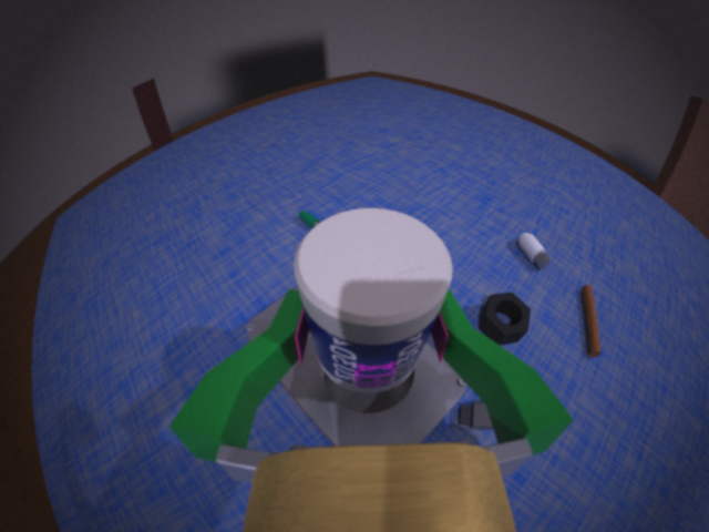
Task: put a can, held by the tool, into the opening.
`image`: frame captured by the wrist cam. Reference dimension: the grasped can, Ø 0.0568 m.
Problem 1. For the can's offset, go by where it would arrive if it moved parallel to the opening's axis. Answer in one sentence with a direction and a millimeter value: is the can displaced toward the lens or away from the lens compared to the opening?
It is displaced 1.9 mm away from the lens.
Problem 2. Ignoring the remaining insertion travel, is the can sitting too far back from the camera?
Yes.
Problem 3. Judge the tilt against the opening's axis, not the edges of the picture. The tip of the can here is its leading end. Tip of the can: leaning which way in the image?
Left
